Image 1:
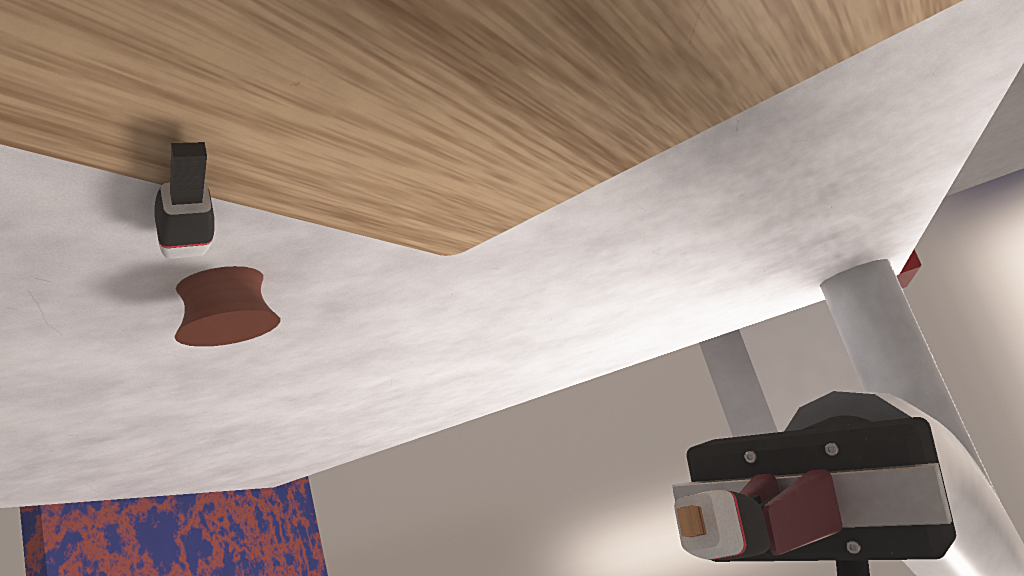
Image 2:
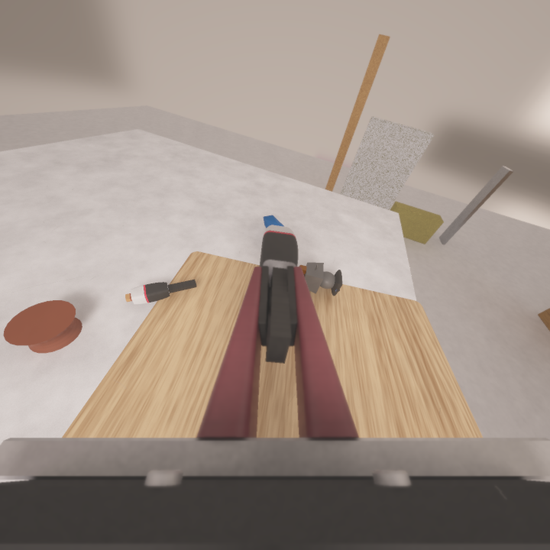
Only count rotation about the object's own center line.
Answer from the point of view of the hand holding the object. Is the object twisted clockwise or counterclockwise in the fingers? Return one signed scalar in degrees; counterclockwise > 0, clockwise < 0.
-8
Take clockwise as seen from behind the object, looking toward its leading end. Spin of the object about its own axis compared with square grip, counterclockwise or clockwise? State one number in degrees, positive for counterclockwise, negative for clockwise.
-8
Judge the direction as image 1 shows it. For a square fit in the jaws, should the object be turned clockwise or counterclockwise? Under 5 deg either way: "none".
clockwise
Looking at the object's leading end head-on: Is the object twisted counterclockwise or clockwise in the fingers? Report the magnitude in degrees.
counterclockwise, 8 deg
